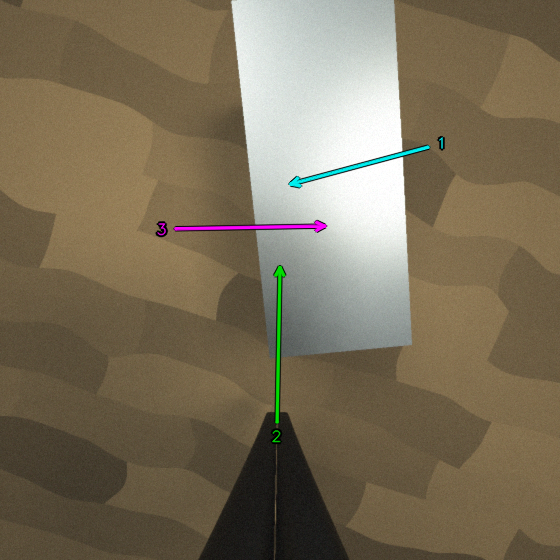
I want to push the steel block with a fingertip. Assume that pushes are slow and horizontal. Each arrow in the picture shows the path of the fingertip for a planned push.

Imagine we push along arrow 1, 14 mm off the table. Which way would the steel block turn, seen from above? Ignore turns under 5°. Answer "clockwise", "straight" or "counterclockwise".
counterclockwise
